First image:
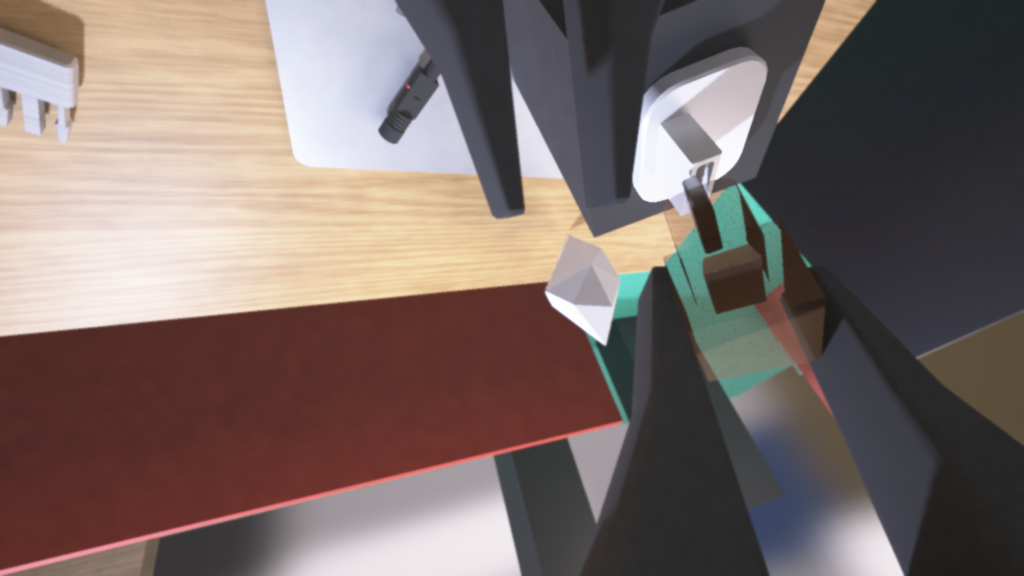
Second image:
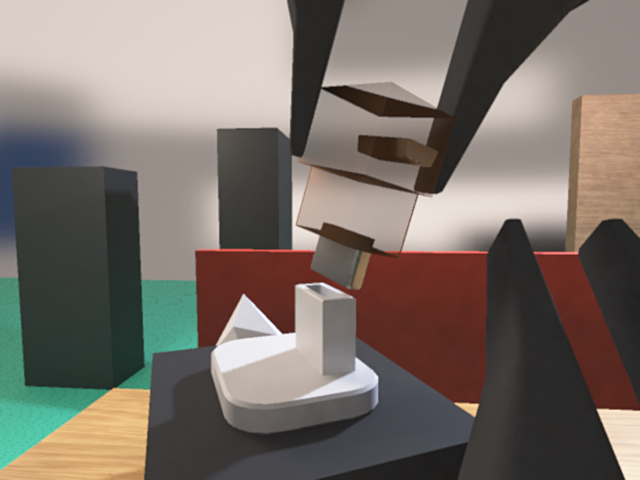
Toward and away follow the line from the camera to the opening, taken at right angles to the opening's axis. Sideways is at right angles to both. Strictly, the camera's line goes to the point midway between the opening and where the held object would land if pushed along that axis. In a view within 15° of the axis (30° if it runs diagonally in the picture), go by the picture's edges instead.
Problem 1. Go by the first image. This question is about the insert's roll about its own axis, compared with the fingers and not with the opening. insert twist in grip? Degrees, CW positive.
-30.6°
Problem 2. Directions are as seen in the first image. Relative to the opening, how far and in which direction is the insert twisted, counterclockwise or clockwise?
It's twisted 16.0° counterclockwise.
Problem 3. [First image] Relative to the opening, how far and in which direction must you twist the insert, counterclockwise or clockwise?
Twist it 16.0° clockwise.
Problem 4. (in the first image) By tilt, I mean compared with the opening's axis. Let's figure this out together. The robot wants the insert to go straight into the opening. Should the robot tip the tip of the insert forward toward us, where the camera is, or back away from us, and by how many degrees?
Forward toward us, 13.0 degrees.
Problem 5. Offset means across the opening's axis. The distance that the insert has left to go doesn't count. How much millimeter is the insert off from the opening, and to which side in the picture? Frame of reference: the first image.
3 mm to the left
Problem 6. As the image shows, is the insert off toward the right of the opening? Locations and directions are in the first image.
No
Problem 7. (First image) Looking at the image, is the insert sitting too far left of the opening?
Yes
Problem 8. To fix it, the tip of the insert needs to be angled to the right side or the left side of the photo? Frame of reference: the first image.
It needs to be angled to the left side.
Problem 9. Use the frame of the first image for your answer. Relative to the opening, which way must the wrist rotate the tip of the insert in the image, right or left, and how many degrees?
Left, 8.9 degrees
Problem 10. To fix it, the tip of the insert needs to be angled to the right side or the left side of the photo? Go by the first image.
It needs to be angled to the left side.
